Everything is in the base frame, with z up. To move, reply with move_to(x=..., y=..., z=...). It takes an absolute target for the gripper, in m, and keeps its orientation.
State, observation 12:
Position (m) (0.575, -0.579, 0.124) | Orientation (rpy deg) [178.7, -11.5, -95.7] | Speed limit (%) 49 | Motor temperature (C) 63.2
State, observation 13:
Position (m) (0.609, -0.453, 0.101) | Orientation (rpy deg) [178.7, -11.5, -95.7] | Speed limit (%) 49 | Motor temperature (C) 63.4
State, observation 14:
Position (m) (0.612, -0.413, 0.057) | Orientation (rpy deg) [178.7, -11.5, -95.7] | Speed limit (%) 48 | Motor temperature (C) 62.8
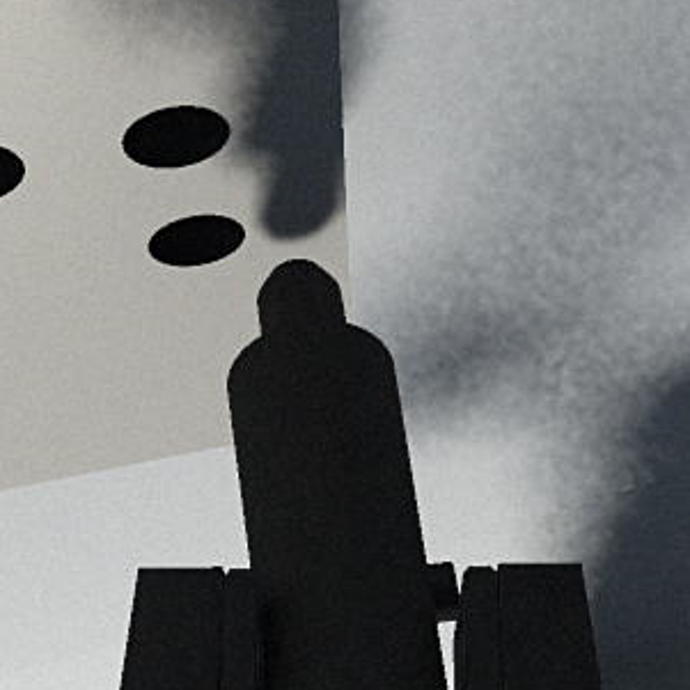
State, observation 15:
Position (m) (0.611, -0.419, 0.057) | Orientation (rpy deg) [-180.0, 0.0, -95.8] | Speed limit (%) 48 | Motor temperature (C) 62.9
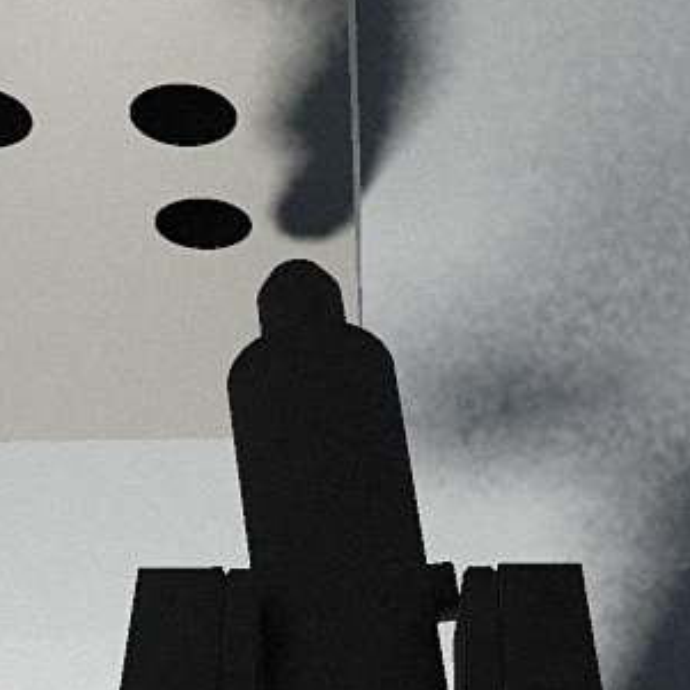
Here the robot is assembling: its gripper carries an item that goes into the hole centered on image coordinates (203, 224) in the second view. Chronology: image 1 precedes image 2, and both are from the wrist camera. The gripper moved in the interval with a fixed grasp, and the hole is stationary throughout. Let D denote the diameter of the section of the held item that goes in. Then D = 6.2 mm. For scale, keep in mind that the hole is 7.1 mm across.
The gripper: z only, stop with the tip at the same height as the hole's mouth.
move_to(x=0.611, y=-0.419, z=0.054)
